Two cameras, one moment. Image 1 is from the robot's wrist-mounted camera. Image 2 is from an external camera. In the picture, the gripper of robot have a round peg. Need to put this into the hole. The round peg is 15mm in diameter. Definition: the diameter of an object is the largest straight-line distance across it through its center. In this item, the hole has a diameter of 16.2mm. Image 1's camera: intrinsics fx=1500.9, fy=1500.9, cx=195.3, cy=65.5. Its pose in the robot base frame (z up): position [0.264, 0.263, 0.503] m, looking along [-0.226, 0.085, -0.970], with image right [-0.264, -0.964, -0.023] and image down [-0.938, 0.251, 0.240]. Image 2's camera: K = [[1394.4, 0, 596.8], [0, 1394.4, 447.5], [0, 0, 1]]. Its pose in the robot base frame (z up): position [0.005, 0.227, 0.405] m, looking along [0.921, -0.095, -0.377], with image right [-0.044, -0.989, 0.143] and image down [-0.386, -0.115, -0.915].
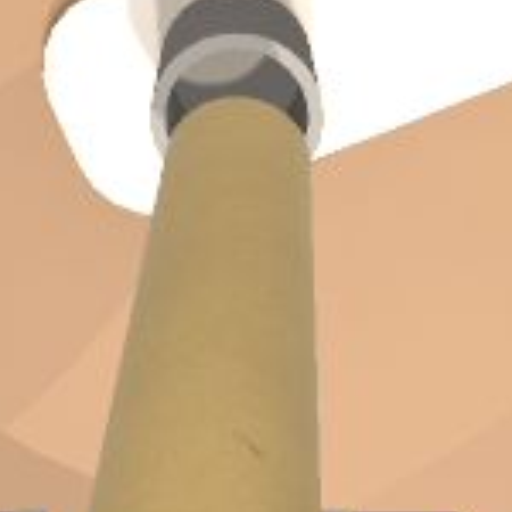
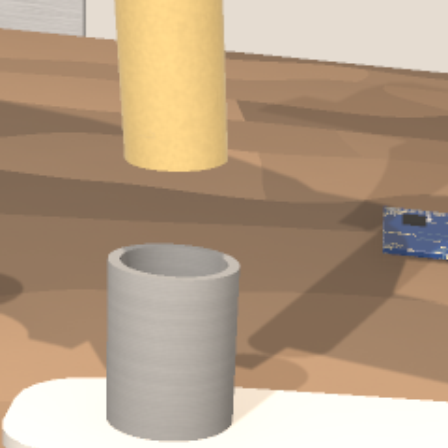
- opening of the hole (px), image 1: (236, 118)
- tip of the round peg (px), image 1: (237, 165)
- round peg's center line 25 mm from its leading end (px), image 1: (227, 276)
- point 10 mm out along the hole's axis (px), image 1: (236, 144)
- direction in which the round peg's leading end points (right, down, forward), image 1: [0.06, -0.32, 0.95]
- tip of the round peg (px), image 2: (176, 157)
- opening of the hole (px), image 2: (174, 261)
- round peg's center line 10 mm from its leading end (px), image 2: (173, 90)
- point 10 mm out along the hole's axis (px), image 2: (176, 198)
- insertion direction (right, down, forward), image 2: [-0.14, 0.92, 0.38]
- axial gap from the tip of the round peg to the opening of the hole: 16.3 mm
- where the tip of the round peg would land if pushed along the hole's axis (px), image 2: (173, 261)
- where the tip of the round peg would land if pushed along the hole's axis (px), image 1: (236, 121)

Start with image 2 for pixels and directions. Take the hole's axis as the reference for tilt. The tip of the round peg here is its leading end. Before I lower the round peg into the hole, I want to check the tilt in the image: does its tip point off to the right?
Yes

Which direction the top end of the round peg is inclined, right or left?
It is inclined to the left.

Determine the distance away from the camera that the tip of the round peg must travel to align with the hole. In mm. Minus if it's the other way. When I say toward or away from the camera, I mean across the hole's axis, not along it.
0.3

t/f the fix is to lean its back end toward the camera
false

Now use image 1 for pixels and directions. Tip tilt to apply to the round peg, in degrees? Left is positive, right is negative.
+2.3°

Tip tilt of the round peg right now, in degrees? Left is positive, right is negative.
-2.3°
